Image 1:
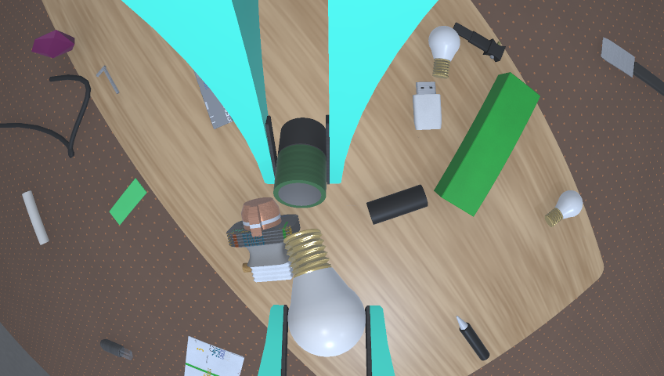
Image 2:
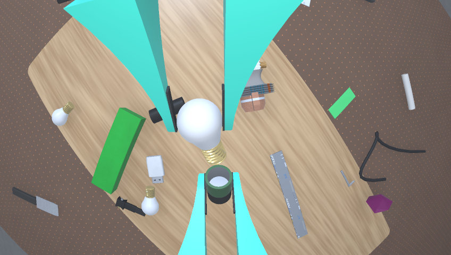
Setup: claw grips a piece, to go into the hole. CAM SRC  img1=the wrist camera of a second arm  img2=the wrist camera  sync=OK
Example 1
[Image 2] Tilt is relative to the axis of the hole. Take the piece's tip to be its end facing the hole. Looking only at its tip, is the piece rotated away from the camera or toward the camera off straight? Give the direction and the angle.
Toward the camera, 13.1°
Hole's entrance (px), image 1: (299, 195)
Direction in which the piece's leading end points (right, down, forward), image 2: [0.30, 0.75, 0.59]
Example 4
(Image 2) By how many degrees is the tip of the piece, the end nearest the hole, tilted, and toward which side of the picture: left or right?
16.8° to the right
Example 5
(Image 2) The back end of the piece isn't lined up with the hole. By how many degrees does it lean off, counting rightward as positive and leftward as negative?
-16.8°
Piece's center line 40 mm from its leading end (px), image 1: (335, 346)
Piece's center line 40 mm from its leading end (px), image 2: (192, 107)
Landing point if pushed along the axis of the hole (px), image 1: (303, 206)
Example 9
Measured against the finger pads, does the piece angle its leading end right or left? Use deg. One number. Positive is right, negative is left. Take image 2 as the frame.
+17.1
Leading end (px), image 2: (216, 157)
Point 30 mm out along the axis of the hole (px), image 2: (217, 151)
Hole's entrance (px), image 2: (218, 176)
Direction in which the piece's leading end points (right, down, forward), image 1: [-0.29, -0.90, 0.33]
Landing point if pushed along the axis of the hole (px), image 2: (217, 166)
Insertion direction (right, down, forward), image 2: [0.00, 0.64, 0.77]
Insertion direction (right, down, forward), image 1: [0.00, -0.84, 0.54]
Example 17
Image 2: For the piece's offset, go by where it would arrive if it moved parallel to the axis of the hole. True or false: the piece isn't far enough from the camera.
False
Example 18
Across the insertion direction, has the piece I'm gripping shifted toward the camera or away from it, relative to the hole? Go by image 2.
It has shifted away from the camera.
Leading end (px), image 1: (301, 235)
